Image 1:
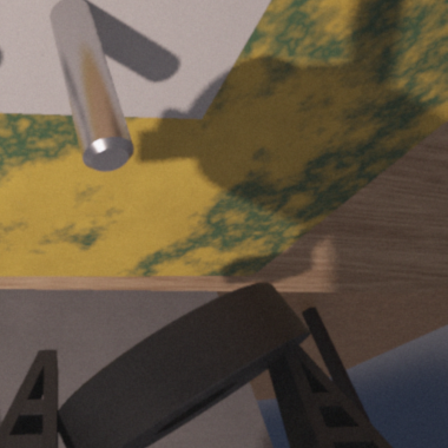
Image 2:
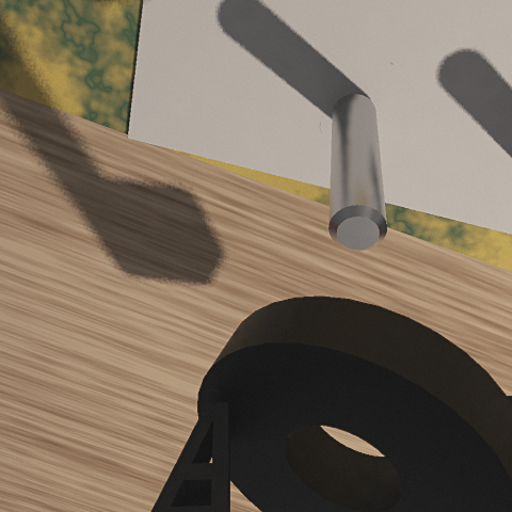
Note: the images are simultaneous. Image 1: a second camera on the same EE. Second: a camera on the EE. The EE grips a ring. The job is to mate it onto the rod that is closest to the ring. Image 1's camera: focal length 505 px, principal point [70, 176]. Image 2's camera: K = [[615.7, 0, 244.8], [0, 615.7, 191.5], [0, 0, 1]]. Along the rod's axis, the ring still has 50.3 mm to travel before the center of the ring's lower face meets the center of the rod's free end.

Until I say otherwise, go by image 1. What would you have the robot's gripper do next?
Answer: Tilt the ring's tail end 17° left and 5° closer to the camera, pivoting on its leading end. Then guide it straight on.
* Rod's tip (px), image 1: [109, 160]
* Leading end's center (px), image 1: [165, 356]
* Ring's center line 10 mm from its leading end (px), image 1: [195, 404]
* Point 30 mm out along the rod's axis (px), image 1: [138, 264]
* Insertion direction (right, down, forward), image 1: [-0.17, -0.79, 0.59]
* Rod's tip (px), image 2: [357, 233]
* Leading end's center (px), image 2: [361, 416]
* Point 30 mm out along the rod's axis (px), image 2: [361, 328]
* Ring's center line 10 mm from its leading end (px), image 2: [342, 466]
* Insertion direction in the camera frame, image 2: [0.13, -0.56, 0.82]
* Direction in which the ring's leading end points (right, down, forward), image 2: [0.43, -0.49, 0.75]
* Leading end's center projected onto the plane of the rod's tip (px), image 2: [355, 231]
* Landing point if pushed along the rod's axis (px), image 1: [111, 161]

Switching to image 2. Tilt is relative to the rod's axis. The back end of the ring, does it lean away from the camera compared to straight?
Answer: No

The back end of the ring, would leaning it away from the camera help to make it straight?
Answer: Yes

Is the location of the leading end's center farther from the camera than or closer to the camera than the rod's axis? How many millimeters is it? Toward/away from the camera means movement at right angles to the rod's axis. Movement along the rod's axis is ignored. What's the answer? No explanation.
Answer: 0.8 mm closer
